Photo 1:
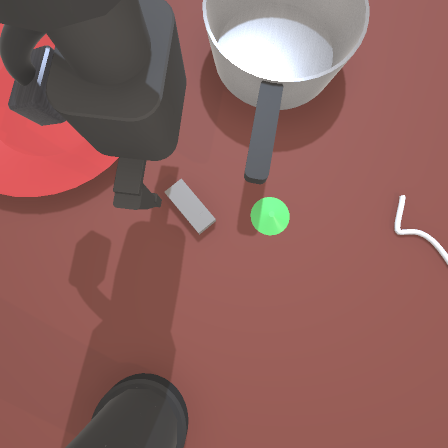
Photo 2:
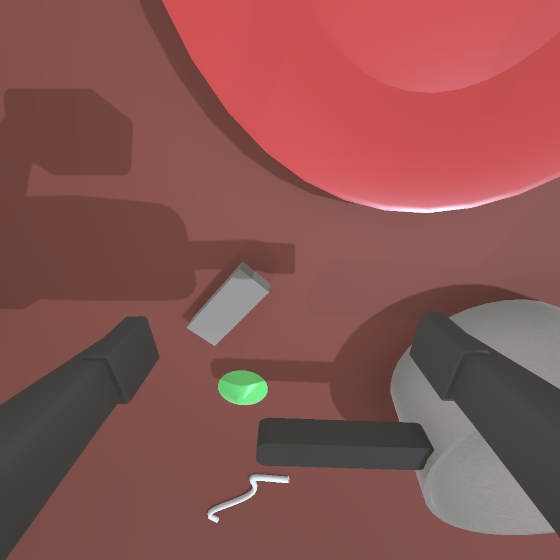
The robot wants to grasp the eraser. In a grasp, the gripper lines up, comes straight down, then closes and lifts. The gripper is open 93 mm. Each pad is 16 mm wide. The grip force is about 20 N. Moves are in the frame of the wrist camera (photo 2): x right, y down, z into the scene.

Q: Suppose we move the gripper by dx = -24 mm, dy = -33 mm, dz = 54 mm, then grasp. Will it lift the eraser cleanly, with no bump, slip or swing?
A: No.

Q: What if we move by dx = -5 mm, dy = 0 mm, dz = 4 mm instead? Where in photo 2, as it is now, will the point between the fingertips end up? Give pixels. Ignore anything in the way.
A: (271, 333)
